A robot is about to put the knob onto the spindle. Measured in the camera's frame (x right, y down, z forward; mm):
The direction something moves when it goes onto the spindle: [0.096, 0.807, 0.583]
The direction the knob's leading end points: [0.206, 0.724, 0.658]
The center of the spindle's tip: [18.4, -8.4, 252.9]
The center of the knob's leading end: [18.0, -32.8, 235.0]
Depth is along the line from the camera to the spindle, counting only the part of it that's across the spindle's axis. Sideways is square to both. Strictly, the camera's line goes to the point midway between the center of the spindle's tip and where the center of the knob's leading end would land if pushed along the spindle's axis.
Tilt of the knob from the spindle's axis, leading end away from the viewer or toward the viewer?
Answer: away
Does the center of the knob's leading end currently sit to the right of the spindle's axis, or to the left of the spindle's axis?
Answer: right
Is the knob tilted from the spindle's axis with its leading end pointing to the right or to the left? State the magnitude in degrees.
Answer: right, 6°
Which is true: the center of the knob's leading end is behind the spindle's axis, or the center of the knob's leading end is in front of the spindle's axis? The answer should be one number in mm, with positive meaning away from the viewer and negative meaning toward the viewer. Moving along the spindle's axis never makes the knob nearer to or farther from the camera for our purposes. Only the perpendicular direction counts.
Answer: -0.2
